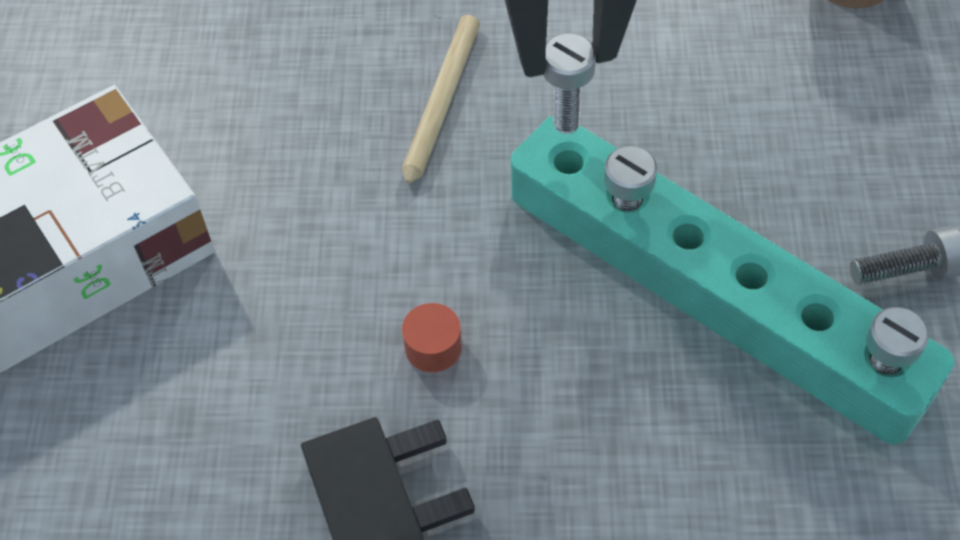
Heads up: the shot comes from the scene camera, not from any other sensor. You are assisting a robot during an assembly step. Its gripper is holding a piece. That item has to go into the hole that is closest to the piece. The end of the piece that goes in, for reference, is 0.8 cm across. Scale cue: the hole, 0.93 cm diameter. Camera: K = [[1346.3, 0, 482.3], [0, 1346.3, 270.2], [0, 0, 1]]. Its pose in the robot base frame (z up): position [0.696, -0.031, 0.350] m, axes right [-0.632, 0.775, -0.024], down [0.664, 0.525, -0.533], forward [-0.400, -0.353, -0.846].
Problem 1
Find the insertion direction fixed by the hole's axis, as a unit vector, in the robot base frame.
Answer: [0.00, 0.00, -1.00]

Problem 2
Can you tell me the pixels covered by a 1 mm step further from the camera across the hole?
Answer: 2.6

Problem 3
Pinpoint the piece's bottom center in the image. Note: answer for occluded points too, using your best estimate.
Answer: x=566, y=124

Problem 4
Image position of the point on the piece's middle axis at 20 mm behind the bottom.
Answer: x=568, y=81

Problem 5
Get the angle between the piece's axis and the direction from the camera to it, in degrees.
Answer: 38 deg

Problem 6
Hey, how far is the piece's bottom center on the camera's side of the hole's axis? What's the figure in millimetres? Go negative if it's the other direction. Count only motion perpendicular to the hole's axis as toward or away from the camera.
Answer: -5.2

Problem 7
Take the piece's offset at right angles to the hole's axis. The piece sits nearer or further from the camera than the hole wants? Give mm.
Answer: Further, 5.2 mm.

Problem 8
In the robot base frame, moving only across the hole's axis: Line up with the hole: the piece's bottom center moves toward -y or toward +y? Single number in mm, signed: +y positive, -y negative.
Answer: +4.0

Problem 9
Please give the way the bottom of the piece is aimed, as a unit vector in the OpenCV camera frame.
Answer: [0.03, 0.53, 0.85]

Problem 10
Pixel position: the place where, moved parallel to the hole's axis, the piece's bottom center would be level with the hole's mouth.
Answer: x=565, y=144

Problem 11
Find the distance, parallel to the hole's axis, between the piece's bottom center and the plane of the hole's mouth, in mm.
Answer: 10.1 mm

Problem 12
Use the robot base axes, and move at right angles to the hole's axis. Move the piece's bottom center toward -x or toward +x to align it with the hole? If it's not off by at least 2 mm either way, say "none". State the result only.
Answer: +x

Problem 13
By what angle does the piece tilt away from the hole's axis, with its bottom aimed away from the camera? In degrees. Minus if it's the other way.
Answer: 0
